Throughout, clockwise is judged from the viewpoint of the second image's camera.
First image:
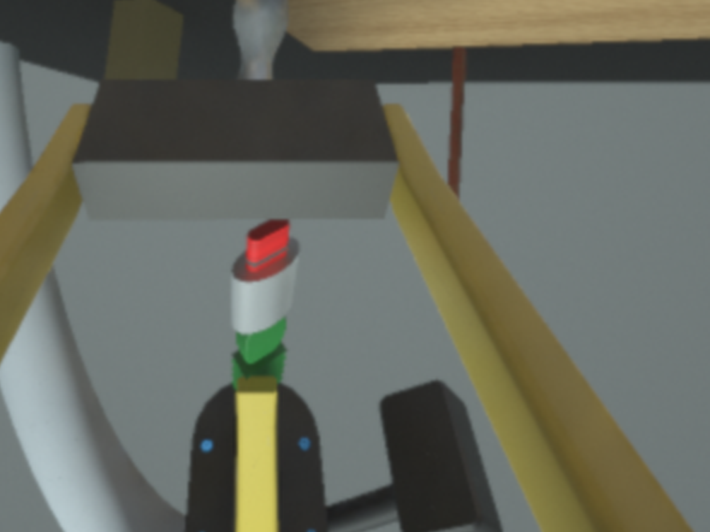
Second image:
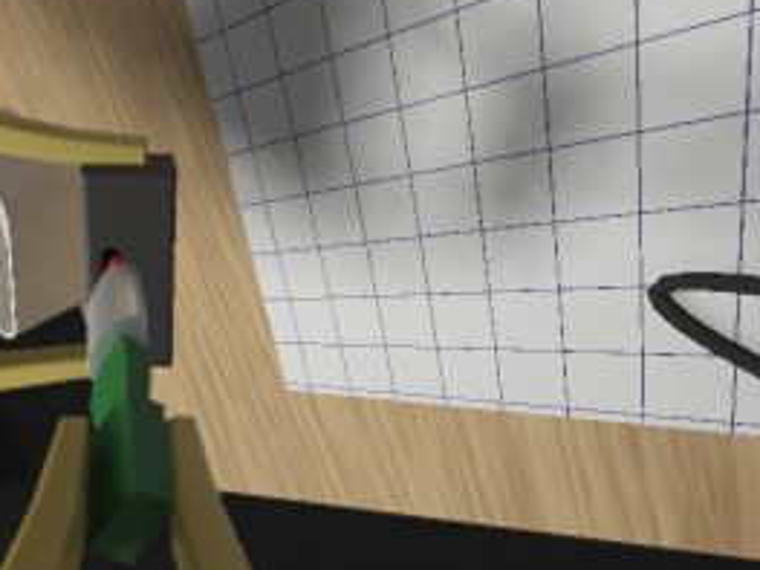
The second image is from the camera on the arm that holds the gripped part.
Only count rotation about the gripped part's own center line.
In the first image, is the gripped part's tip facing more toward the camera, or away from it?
toward
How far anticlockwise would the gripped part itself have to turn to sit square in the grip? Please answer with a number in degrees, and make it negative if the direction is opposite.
32
